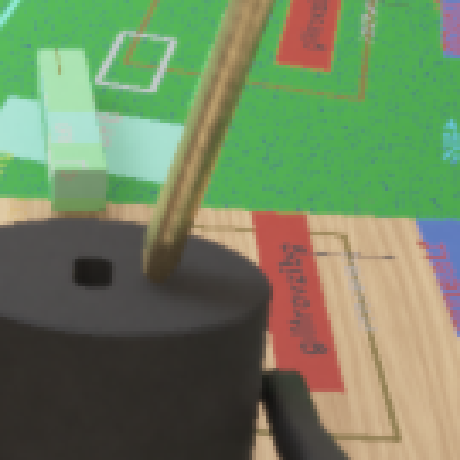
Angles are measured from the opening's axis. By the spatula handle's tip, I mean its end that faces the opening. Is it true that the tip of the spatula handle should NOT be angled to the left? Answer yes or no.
yes

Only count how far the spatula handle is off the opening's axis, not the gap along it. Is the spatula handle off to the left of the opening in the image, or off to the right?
It's off to the right.

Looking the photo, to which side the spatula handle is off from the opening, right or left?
Right

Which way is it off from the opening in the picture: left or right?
Right
